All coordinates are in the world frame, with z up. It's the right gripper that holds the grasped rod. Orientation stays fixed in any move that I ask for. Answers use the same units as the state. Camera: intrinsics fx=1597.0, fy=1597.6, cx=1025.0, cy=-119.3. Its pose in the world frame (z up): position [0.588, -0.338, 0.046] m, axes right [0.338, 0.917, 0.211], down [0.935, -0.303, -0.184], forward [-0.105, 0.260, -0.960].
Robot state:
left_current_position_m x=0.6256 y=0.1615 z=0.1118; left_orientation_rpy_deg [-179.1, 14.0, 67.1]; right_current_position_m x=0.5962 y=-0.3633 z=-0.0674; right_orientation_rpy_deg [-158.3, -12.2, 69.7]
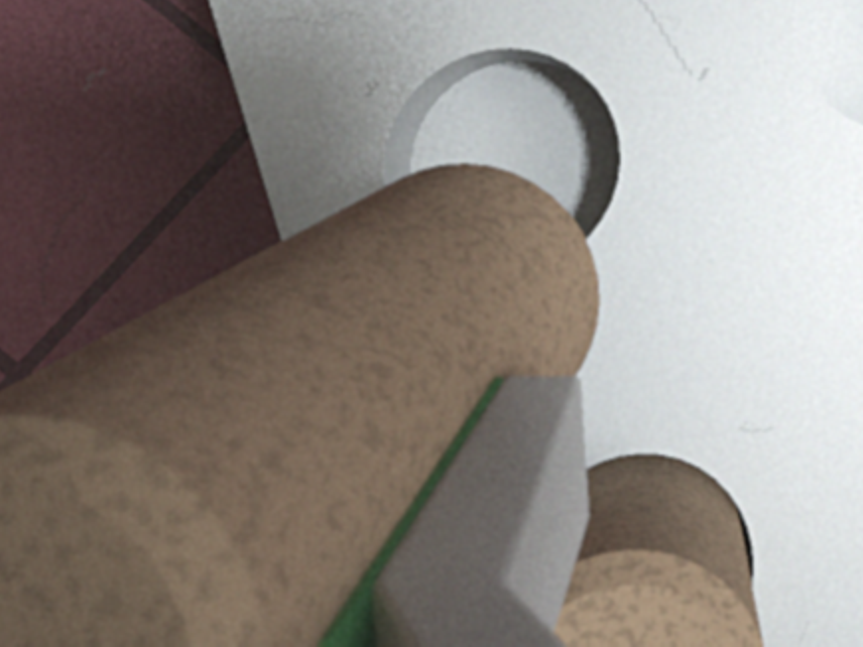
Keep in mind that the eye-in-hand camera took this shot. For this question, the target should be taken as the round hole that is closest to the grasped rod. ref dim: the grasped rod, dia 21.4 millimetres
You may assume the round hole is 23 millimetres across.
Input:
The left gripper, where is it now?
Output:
x=0.6256 y=0.1615 z=0.1118
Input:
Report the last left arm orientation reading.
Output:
[-179.1, 14.0, 67.1]
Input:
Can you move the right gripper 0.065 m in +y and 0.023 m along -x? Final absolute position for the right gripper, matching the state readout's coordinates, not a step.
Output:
x=0.5732 y=-0.2983 z=-0.0674
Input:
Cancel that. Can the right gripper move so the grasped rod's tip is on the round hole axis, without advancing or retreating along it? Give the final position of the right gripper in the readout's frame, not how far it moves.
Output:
x=0.5856 y=-0.3610 z=-0.0674
